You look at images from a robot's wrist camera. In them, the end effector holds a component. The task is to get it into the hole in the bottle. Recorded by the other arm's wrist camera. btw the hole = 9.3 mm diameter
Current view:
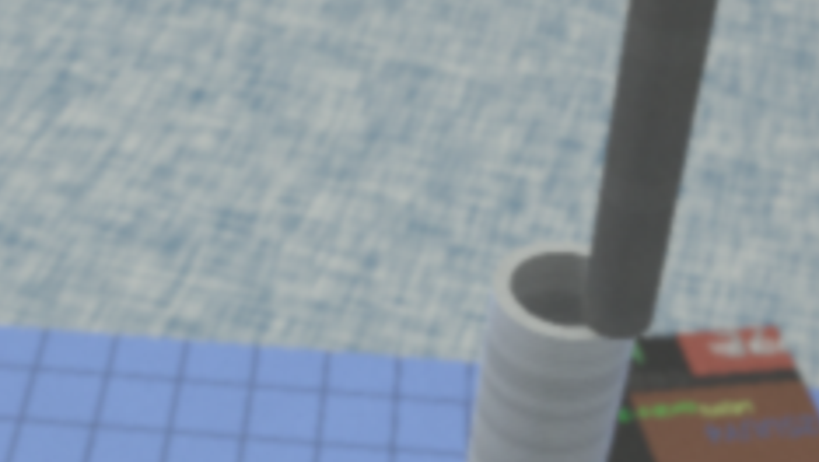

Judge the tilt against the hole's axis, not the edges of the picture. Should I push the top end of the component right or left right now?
Right
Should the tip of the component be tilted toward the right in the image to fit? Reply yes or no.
no
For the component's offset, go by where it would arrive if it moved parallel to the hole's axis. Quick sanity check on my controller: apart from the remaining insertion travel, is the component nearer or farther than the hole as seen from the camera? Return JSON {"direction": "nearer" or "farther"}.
{"direction": "nearer"}
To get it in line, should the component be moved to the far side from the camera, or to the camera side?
To the far side from the camera, 2.4 mm.
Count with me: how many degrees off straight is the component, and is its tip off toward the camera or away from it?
3 degrees, away from the camera.
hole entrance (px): [567, 288]
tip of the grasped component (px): [617, 314]
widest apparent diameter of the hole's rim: 117 px
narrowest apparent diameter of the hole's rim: 74 px
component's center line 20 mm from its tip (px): [654, 103]
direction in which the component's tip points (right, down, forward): [0.00, 0.65, 0.76]
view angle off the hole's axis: 51°
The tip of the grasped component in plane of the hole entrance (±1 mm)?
yes
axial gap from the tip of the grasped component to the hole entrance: 0.3 mm
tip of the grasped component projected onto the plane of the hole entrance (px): [616, 317]
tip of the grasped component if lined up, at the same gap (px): [568, 285]
